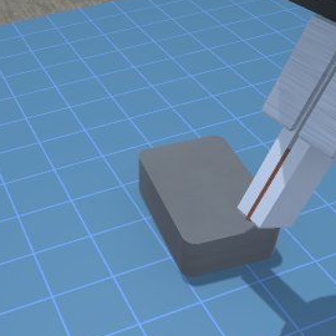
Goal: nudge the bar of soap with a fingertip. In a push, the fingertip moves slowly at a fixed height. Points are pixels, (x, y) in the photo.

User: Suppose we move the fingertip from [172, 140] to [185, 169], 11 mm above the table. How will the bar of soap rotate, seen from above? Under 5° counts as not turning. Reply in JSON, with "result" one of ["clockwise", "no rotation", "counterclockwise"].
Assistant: {"result": "no rotation"}
